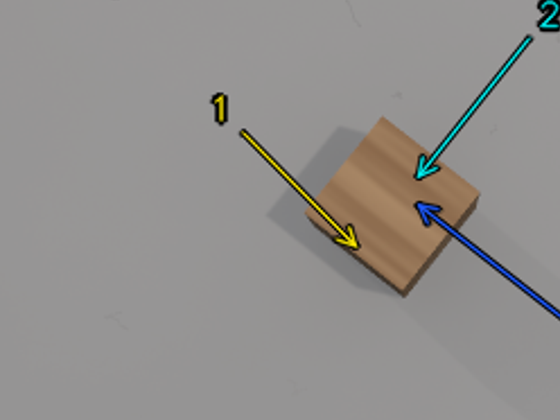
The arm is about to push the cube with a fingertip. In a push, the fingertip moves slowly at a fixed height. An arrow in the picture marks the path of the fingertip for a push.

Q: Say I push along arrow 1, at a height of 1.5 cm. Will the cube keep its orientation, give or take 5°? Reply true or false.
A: false
